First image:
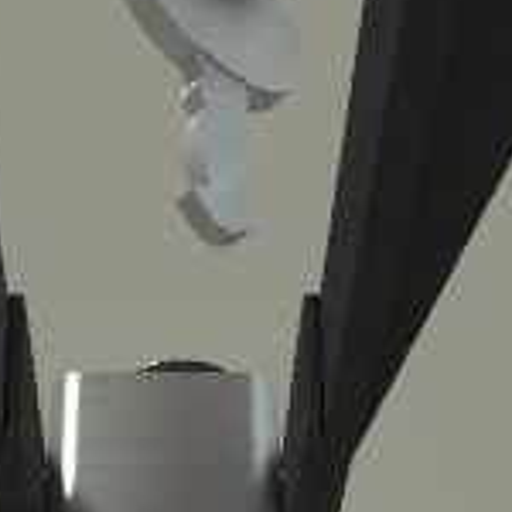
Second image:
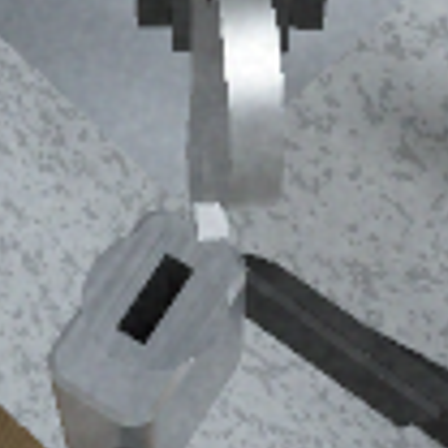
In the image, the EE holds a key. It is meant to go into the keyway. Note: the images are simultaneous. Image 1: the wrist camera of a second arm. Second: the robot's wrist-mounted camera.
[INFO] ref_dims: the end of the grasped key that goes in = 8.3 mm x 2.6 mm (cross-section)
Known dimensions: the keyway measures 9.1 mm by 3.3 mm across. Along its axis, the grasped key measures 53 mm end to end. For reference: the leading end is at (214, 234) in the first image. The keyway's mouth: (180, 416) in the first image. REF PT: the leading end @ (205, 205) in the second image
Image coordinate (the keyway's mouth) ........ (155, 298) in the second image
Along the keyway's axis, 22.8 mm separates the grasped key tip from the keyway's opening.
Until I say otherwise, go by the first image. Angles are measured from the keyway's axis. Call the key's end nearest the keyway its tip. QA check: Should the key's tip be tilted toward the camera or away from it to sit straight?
The tip should be tilted 3° toward the camera.

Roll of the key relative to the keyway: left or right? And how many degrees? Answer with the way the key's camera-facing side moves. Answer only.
41° right

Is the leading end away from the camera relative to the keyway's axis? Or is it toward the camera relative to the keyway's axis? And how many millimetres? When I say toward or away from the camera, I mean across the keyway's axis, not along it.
3.4 mm toward

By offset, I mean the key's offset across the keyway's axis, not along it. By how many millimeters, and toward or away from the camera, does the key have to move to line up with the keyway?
3.4 mm away from the camera.

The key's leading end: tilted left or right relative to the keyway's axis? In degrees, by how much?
0°

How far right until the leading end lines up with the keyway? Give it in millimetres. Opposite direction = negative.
-3.7

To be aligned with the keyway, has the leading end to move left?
yes
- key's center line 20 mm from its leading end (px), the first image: (211, 112)
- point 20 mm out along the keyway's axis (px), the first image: (179, 280)
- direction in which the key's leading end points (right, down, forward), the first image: [0.00, 0.79, -0.62]
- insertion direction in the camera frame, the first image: [0.00, 0.76, -0.65]
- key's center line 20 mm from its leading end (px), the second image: (215, 123)
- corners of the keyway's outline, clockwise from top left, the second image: (166, 252), (194, 269), (144, 345), (115, 328)
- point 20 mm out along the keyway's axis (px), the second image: (150, 228)
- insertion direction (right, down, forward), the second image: [-0.03, 0.42, 0.91]
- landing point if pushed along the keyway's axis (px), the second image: (205, 287)
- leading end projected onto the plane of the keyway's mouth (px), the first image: (219, 389)

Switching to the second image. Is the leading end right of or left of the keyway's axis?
right

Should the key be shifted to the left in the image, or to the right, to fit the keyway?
It should be shifted to the left.
